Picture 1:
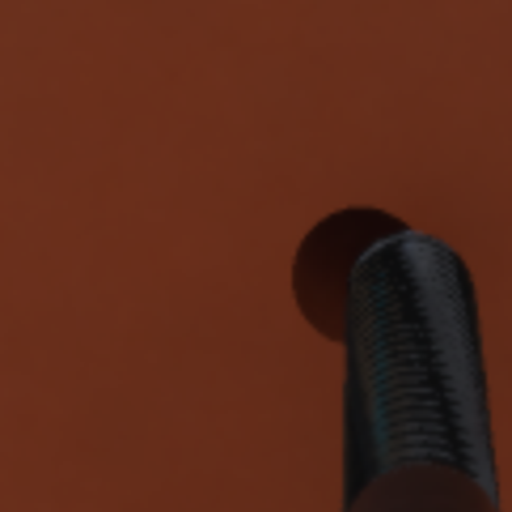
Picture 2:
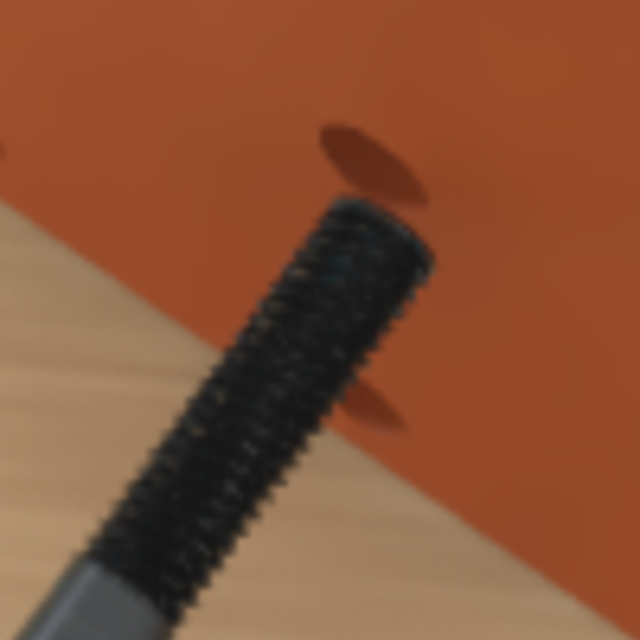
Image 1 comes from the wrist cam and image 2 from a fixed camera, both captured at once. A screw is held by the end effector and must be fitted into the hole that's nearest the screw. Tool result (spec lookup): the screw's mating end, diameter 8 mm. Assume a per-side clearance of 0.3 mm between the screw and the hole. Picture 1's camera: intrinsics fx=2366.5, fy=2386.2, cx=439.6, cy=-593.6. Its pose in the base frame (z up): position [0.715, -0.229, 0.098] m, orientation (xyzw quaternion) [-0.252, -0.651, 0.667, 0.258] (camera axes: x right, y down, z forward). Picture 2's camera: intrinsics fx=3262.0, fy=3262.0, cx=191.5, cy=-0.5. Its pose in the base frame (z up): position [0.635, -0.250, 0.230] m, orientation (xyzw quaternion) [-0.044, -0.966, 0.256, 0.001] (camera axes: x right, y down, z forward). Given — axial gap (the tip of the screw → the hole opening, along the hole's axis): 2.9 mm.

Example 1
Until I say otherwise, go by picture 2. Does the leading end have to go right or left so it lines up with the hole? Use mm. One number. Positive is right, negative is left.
-3.0
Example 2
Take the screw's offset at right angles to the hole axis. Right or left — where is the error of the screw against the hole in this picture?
Right
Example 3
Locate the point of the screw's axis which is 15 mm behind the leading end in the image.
(247, 424)
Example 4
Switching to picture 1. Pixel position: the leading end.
(410, 293)
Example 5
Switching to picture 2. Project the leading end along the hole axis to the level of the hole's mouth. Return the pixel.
(413, 197)
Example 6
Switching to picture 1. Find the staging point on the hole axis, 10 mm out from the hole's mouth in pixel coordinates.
(355, 337)
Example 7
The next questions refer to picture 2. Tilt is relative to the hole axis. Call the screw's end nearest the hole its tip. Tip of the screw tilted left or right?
Left
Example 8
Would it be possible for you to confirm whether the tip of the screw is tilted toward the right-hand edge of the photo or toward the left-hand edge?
It is tilted toward the left-hand edge.
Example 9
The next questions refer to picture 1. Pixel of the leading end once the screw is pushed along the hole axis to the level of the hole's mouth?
(410, 277)
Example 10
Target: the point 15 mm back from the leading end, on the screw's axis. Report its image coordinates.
(416, 413)
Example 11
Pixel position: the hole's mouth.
(361, 277)
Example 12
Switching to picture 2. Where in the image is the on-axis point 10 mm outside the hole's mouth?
(277, 288)
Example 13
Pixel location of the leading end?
(386, 231)
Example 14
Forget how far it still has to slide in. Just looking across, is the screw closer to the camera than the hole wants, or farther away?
closer
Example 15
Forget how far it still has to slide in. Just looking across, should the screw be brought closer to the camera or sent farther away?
farther away
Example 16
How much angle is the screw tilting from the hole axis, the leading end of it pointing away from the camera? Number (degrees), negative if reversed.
-4
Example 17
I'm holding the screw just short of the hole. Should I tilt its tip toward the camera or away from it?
Away from the camera.
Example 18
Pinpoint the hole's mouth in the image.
(373, 171)
